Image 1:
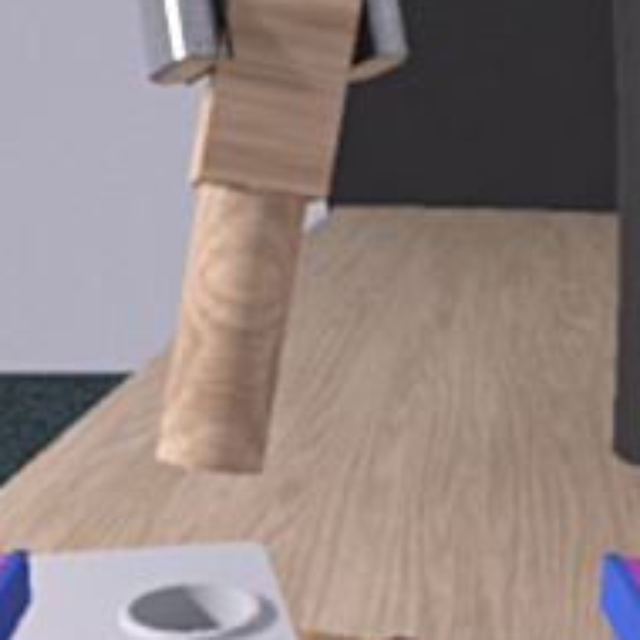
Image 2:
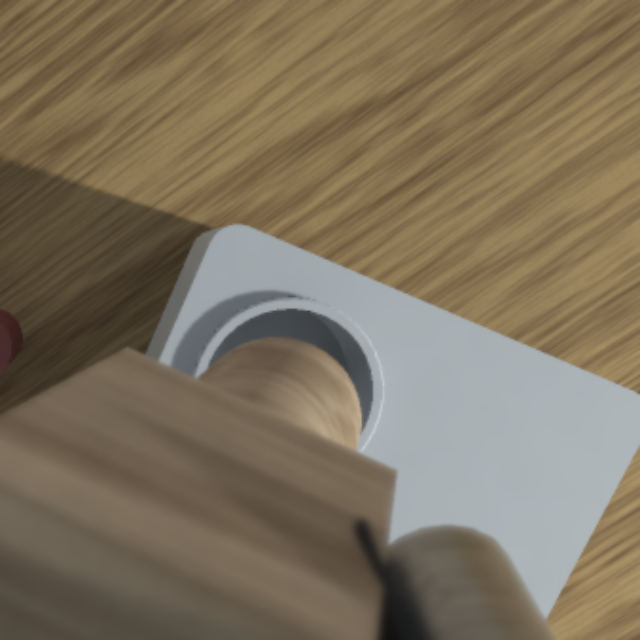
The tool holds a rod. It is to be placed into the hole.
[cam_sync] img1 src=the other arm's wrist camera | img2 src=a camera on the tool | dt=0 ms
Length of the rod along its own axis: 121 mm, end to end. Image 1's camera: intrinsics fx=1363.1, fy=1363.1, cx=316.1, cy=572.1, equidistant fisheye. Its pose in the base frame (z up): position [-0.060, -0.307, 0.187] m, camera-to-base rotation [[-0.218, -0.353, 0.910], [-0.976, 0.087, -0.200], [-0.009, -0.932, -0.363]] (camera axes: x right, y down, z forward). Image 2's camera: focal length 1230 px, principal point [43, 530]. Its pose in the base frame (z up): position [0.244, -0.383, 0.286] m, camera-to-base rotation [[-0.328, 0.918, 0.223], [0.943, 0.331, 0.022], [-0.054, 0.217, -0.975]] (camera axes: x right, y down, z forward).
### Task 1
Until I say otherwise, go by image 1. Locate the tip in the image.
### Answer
[209, 464]

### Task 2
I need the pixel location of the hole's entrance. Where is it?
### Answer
[190, 607]

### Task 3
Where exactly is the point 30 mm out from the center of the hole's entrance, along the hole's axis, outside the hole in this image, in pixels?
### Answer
[185, 494]

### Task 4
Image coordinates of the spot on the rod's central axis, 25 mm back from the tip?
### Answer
[225, 364]

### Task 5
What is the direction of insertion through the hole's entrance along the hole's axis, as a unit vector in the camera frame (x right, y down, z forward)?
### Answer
[0.01, 0.93, 0.36]

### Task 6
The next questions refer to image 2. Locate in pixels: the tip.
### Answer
[275, 420]

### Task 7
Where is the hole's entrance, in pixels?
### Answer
[287, 394]

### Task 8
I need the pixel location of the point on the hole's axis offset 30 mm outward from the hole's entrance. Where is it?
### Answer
[312, 415]

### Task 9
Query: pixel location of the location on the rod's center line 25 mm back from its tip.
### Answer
[254, 452]

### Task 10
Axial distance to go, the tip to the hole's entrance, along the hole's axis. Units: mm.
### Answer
37 mm

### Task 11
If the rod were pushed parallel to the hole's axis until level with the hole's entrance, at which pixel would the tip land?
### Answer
[250, 395]

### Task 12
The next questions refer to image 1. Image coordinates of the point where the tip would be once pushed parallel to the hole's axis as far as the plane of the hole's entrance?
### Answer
[214, 601]

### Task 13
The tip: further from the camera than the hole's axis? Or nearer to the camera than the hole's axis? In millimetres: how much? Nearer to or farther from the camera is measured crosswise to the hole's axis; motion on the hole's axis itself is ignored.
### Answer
3 mm further

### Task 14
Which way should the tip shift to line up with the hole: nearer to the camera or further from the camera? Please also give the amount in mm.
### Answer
3 mm nearer

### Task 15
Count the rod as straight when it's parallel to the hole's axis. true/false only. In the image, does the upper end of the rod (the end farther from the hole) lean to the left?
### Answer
false

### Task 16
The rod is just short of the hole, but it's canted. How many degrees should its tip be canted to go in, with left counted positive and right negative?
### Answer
-11°

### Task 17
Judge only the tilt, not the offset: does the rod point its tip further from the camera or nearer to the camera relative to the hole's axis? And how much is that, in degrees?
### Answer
9° nearer

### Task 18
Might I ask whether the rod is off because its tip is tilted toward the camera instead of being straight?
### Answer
Yes

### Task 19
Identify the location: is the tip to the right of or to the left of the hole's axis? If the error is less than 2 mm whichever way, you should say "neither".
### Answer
right

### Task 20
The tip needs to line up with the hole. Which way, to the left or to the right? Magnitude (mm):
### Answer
6 mm left
